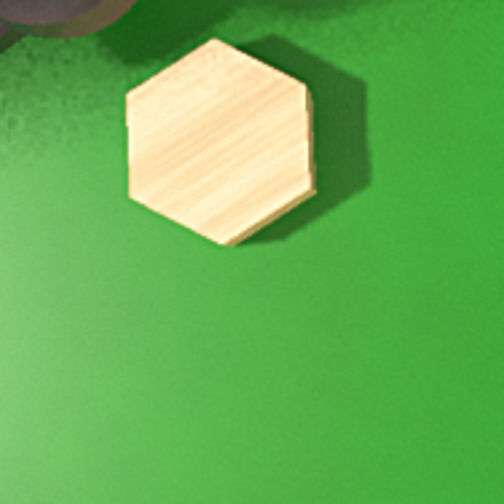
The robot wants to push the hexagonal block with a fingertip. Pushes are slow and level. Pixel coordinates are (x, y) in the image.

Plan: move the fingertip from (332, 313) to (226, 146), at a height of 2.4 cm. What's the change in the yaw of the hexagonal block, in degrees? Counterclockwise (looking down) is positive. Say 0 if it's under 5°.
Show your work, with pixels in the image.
In the image, it goes mostly up.
The center of mass is at (222, 144).
The push's line passes through the center of mass.
Pushing up, through the center of mass, slides it with almost no turn.
Answer: 0
